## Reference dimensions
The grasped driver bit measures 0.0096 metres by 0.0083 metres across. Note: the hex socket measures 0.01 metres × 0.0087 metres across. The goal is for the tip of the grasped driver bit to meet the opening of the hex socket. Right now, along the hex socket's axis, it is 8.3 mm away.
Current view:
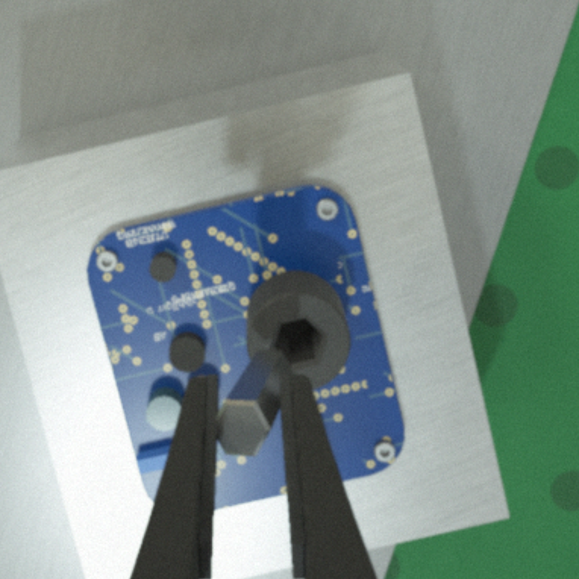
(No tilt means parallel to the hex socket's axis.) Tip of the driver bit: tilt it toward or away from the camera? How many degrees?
Toward, 12°

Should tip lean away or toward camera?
toward

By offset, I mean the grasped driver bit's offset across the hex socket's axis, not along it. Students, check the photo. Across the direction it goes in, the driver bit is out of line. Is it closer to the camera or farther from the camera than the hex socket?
Farther

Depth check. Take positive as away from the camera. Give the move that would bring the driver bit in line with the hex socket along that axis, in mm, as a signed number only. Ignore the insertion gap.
-1

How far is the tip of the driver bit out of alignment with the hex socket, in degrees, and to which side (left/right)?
9 degrees, right

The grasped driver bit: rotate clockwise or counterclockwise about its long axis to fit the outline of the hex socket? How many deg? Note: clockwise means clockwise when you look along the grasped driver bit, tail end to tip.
counterclockwise, 13°

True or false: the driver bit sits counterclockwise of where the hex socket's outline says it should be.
False.

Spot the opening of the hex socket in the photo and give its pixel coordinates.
[298, 343]

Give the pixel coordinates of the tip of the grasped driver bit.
[270, 372]

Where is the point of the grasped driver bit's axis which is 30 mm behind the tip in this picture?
[242, 423]

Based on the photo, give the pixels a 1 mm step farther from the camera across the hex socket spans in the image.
4.8

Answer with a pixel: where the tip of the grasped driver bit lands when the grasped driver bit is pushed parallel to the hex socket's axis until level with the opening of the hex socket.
[268, 352]
